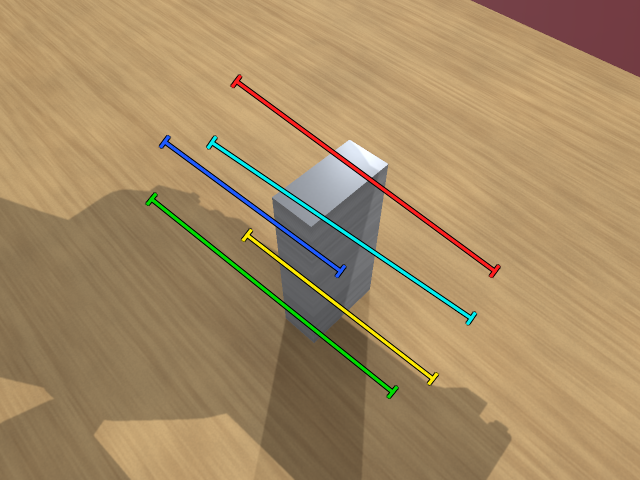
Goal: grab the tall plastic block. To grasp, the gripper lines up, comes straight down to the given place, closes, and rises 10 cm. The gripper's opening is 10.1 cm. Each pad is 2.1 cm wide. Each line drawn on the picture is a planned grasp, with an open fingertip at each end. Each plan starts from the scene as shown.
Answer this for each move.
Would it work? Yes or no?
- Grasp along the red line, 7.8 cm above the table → No
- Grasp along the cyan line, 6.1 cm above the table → Yes
